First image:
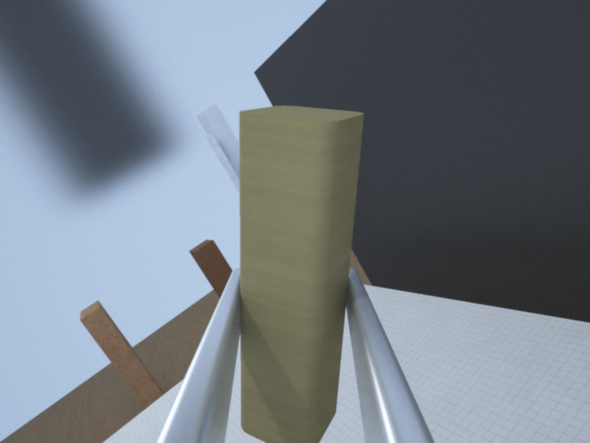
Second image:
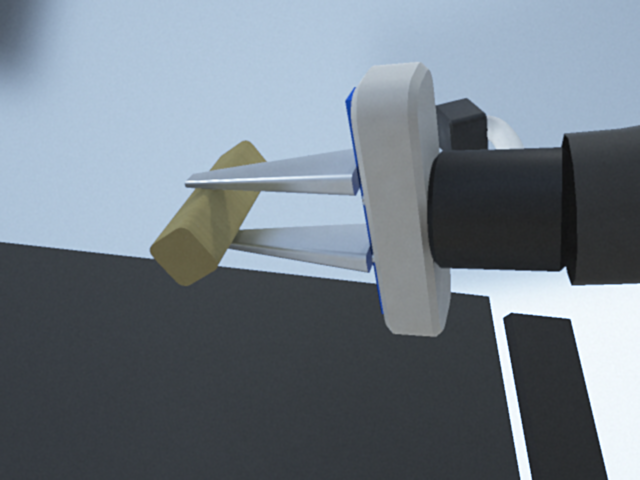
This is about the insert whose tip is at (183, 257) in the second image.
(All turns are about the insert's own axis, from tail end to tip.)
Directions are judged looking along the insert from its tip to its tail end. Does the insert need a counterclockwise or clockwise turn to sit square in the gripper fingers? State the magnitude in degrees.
clockwise, 27°

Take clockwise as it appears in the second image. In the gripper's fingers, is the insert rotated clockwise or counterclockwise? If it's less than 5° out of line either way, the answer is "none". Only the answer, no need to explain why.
counterclockwise

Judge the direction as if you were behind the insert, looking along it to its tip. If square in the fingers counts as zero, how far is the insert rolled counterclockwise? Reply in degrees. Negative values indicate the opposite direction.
-27

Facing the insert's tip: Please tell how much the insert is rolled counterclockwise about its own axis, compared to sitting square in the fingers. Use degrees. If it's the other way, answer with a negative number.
27
